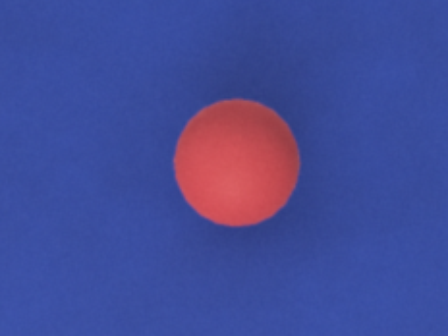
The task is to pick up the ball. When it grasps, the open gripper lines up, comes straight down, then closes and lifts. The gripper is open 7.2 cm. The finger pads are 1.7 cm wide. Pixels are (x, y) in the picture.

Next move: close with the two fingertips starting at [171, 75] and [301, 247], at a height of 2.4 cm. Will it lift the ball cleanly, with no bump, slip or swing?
Yes
